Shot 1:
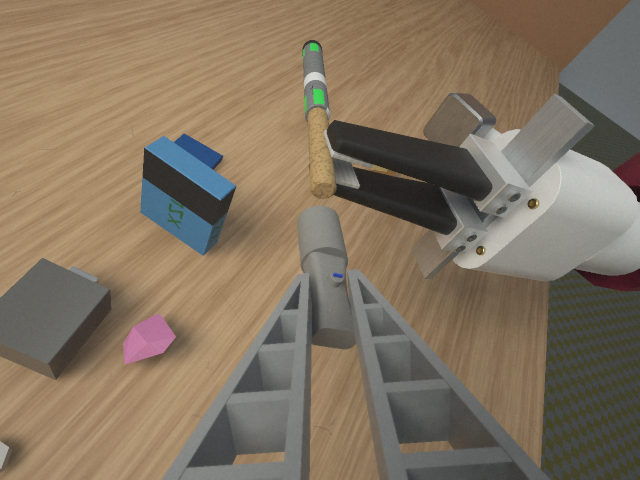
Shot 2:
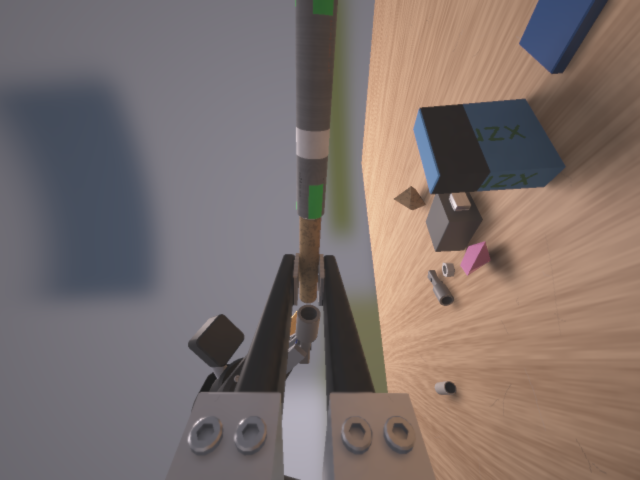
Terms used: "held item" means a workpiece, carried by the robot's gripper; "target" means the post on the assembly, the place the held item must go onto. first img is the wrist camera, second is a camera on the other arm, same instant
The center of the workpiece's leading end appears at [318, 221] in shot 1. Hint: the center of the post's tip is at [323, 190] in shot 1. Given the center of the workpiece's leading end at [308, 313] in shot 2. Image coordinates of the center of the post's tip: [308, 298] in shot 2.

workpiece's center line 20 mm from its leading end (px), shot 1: [325, 267]
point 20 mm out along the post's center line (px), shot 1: [326, 229]
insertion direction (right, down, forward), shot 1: [-0.04, -0.72, 0.69]
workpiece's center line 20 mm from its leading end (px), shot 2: [306, 334]
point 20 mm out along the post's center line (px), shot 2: [307, 320]
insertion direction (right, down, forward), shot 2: [0.05, -0.81, -0.59]
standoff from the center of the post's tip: 16.6 mm
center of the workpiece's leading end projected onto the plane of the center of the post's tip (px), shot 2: [309, 294]
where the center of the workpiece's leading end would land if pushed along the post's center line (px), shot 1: [316, 189]

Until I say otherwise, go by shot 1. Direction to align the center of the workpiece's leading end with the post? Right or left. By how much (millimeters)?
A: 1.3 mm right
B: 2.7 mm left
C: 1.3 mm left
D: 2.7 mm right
D

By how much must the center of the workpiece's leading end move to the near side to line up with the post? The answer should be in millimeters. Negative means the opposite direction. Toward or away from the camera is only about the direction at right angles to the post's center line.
-0.6

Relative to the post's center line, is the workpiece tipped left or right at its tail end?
right

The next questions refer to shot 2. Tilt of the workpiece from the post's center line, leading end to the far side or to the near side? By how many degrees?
2° to the far side

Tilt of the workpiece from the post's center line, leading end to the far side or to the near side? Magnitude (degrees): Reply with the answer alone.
2° to the far side
